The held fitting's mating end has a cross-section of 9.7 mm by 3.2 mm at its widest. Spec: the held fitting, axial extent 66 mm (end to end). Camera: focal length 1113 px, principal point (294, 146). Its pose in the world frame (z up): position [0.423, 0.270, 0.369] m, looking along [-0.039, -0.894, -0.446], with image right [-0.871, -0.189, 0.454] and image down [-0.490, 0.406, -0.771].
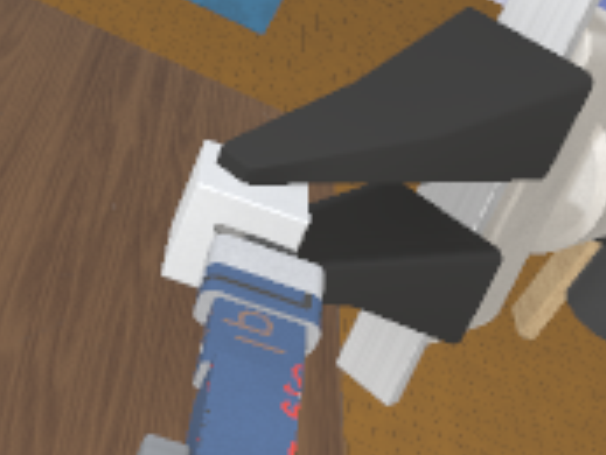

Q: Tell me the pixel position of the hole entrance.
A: (241, 242)
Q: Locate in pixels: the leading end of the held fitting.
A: (268, 247)
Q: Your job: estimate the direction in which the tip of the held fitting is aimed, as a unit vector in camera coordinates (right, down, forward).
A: [0.06, -0.48, 0.88]
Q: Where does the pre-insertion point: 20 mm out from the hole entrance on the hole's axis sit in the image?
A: (237, 300)
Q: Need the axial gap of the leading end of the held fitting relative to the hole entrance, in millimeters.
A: 5.3
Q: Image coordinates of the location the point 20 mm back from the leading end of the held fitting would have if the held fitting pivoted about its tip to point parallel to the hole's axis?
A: (266, 307)
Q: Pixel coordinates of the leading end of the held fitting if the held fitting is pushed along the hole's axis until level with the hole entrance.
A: (268, 233)
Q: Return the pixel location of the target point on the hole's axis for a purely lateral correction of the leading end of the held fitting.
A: (240, 257)
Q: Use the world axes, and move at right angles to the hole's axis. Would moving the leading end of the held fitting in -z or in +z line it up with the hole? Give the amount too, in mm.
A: 3.7 mm -z
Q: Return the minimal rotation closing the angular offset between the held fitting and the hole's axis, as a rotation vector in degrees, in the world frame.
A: [8, 1, 1]
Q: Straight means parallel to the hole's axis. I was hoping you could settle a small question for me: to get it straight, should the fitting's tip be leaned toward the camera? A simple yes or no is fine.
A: No
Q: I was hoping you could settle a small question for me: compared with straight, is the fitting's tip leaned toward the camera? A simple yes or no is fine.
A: Yes
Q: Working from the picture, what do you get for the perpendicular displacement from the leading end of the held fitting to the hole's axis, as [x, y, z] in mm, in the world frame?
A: [3.2, 1.0, -3.7]
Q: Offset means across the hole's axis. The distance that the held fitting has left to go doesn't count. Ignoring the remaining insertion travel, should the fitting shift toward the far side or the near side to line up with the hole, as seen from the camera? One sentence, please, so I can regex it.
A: It should shift toward the far side.
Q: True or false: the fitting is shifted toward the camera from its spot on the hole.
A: True
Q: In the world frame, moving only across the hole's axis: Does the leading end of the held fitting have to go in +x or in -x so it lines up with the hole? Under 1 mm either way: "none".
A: +x
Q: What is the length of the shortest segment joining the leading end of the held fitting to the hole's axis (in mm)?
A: 5.0
